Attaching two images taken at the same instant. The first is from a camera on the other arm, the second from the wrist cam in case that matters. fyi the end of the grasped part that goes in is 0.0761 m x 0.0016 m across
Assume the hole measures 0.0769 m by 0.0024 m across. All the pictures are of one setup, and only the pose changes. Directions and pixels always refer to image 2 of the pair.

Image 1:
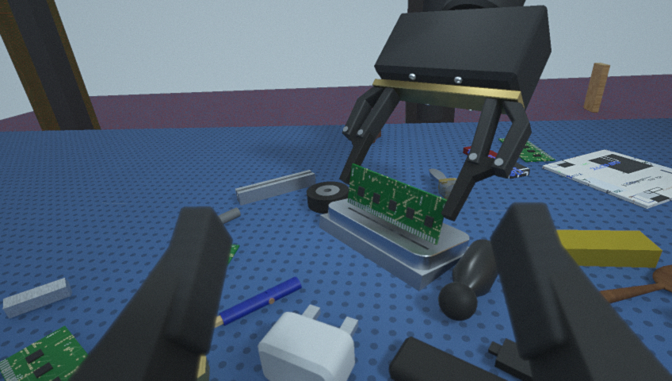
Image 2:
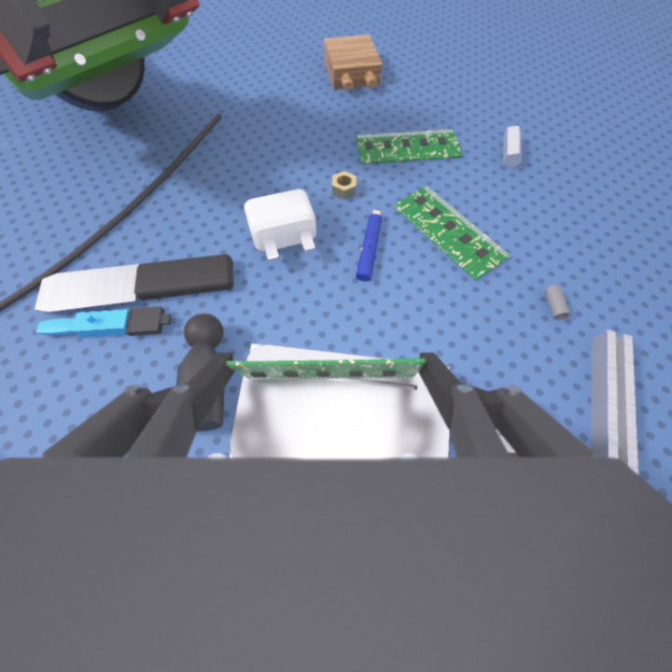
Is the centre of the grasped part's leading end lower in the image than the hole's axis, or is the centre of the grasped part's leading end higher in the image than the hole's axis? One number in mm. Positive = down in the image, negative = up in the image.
0
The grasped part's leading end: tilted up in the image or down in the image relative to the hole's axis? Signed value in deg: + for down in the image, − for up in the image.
+2
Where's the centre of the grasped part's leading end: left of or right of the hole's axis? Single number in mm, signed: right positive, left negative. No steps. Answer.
-3
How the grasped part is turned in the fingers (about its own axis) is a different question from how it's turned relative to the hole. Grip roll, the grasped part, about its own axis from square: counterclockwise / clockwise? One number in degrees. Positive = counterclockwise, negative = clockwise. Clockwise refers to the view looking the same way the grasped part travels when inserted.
0
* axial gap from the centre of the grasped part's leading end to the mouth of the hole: 5 mm

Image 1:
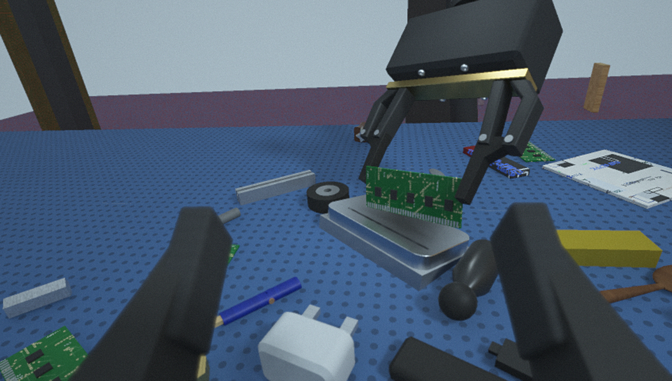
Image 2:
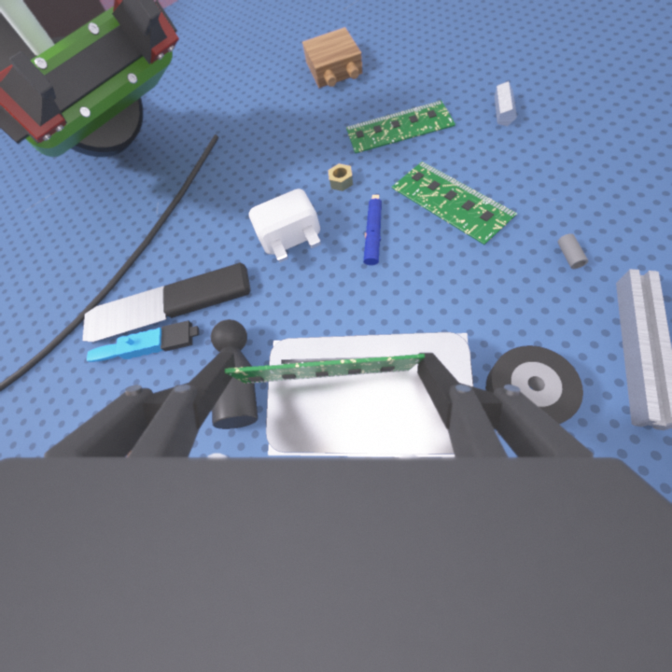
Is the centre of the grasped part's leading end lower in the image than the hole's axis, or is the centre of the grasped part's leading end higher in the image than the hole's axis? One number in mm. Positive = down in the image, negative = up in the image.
+9
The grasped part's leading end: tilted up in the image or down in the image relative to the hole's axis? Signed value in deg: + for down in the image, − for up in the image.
0
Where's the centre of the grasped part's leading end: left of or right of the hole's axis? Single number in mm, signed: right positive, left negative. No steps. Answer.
-13
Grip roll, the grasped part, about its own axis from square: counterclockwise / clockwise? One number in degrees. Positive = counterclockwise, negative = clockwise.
+4
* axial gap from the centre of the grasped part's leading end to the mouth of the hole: 10 mm

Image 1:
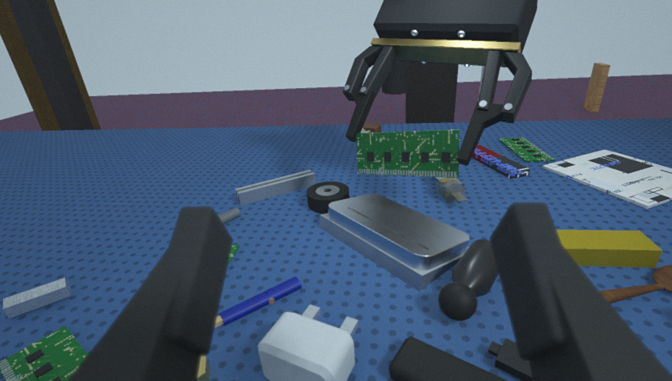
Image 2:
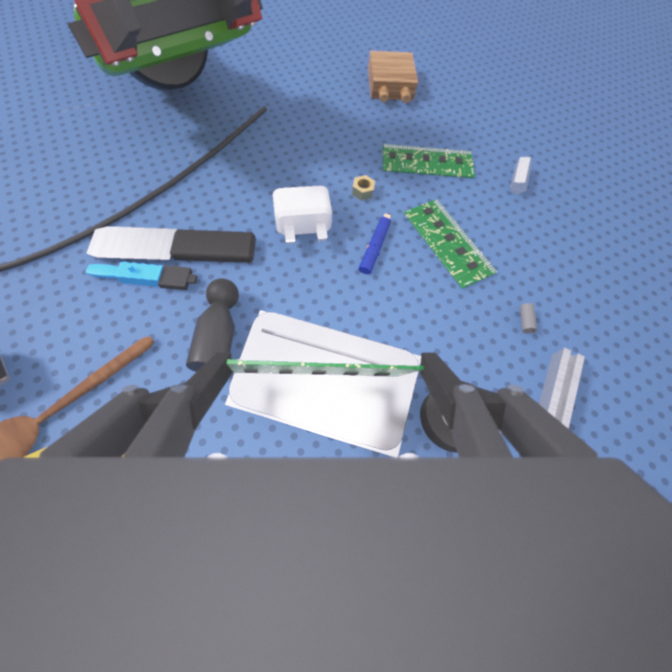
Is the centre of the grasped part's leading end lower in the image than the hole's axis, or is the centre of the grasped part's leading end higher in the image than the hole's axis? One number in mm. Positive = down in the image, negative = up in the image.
+20
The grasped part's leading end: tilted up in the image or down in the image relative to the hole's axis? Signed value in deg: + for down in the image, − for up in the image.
-3
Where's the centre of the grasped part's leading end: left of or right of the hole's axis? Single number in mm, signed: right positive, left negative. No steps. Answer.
-2
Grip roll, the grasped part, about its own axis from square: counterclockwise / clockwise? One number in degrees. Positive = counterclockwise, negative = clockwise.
0
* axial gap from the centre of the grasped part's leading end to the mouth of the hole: 34 mm

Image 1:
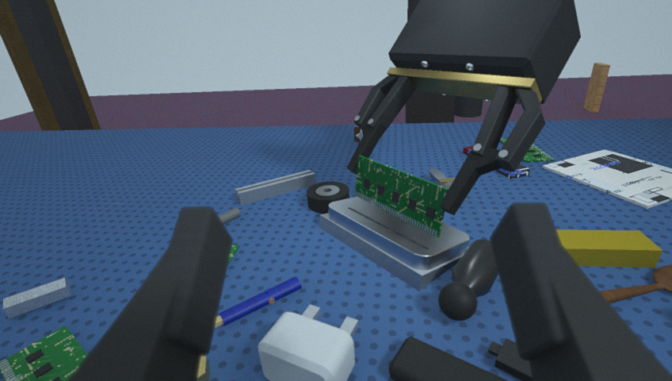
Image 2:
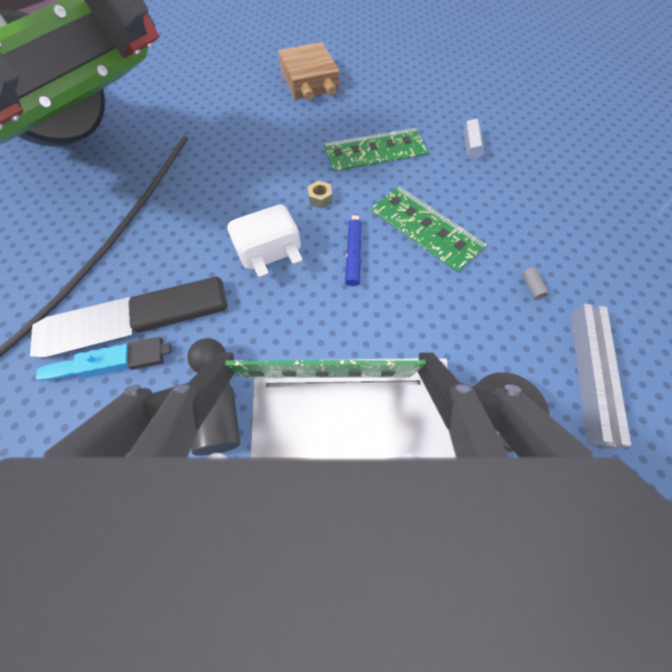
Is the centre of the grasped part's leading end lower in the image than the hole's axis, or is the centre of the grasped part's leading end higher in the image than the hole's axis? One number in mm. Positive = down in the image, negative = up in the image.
-2
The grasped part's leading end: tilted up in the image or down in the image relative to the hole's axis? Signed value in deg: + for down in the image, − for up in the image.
+1
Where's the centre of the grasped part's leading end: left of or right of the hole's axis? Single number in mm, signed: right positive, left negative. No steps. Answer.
-7
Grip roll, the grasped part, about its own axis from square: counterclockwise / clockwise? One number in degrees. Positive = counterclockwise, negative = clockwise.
0
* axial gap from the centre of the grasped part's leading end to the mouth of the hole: 13 mm

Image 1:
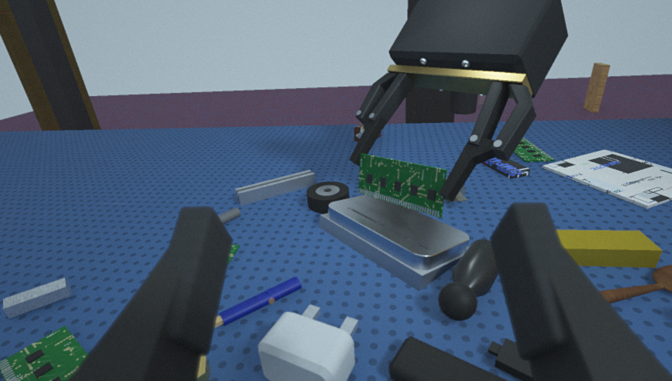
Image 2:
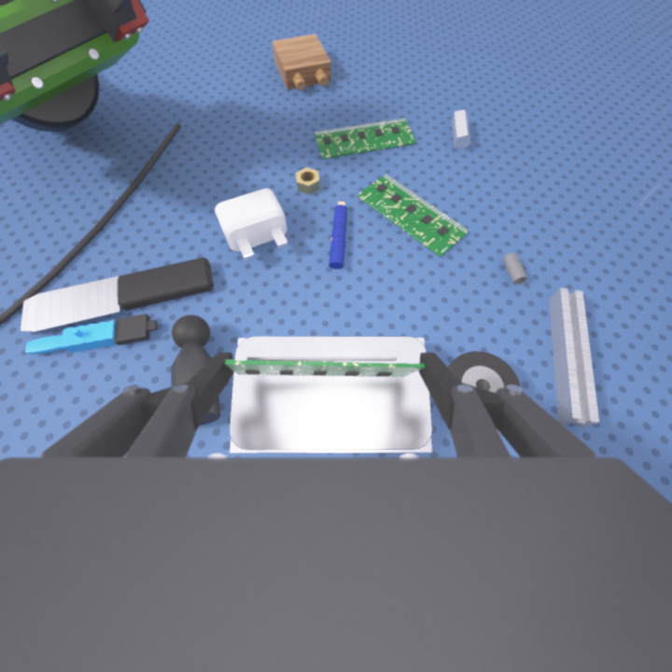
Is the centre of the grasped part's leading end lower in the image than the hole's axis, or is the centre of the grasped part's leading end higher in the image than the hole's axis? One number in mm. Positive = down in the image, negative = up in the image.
+10
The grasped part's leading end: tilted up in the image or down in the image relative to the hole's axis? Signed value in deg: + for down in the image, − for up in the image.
-1
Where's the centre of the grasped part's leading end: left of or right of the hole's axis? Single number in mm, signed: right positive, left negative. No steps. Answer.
+1
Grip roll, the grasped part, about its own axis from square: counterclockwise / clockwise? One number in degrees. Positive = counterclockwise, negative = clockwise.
0
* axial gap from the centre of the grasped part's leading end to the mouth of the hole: 15 mm

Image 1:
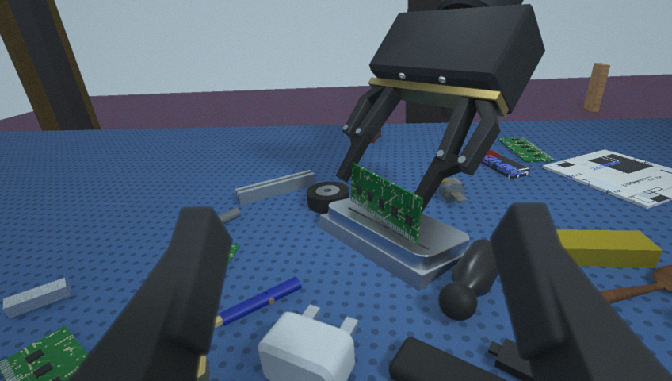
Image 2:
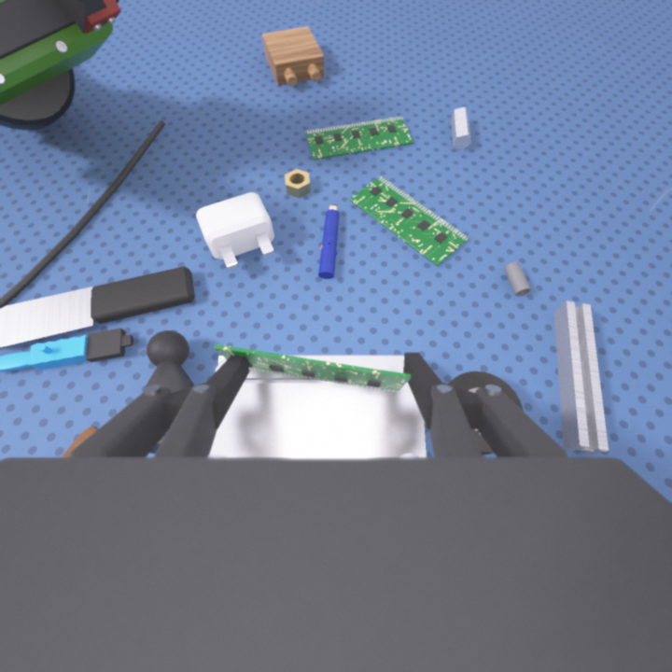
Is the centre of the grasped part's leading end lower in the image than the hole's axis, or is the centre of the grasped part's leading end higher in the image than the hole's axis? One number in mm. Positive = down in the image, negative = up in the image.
-1
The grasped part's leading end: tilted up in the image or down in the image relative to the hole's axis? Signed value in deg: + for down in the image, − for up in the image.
+4
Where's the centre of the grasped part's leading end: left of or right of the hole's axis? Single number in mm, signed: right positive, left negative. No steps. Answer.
+4
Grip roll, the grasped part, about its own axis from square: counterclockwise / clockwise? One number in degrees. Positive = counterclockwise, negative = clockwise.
-9
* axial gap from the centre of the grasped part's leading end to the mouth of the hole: 4 mm
